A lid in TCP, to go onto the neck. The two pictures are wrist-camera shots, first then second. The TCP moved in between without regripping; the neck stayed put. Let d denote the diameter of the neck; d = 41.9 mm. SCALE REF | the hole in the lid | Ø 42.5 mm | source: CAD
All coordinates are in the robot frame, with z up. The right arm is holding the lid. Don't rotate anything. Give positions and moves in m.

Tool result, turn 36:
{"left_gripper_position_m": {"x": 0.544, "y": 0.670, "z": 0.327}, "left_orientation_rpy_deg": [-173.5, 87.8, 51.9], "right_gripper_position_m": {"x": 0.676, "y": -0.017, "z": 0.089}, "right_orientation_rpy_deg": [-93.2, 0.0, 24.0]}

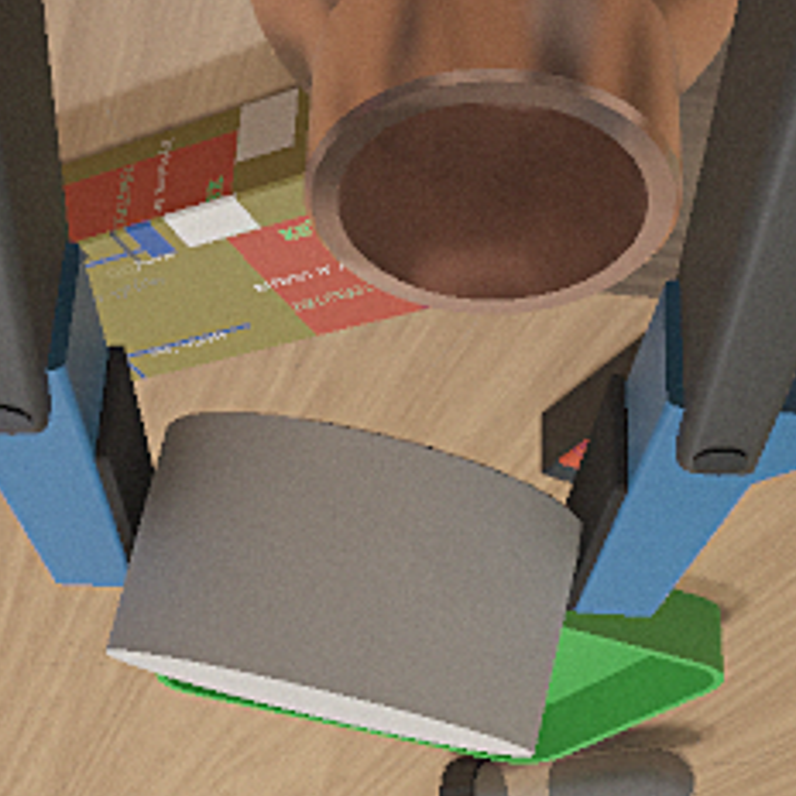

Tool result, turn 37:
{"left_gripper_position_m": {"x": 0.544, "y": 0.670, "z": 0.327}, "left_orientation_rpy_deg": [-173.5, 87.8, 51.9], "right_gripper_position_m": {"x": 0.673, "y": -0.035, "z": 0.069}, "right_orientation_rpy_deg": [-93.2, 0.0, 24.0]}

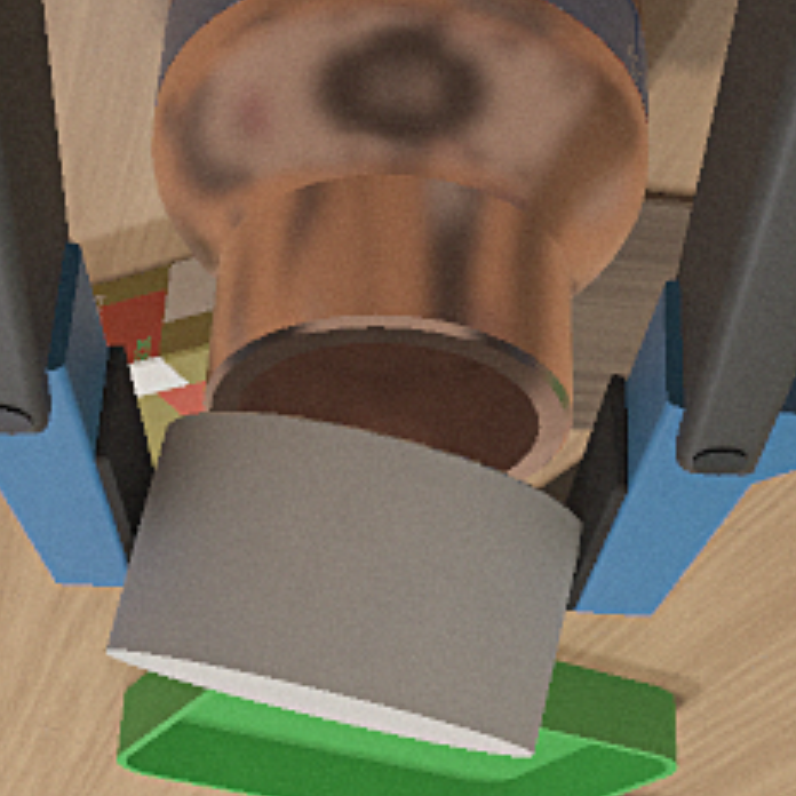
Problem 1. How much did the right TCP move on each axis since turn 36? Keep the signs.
{"x": -0.003, "y": -0.018, "z": -0.020}
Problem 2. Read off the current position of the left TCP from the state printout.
{"x": 0.544, "y": 0.670, "z": 0.327}
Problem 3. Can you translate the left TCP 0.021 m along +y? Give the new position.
{"x": 0.544, "y": 0.691, "z": 0.327}
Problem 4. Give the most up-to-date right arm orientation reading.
[-93.2, 0.0, 24.0]
